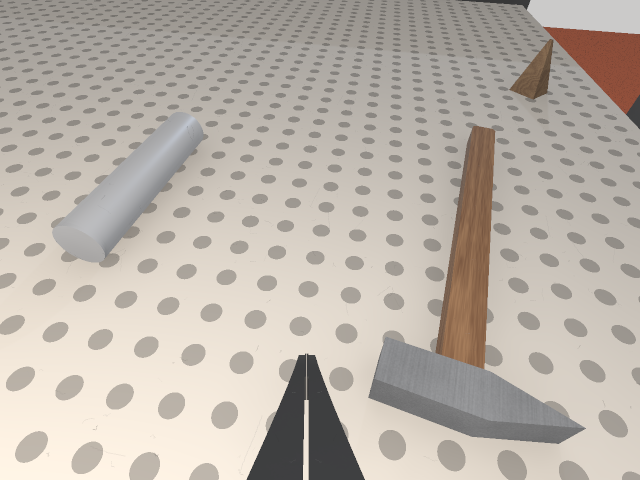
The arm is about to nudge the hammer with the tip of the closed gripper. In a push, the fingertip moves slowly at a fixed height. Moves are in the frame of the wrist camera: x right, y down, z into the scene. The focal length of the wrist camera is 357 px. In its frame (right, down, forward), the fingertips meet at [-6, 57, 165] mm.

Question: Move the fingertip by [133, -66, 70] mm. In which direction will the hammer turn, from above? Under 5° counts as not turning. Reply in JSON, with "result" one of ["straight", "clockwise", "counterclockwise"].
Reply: {"result": "clockwise"}

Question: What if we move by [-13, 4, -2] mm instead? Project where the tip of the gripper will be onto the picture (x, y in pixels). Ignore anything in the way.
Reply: [279, 374]
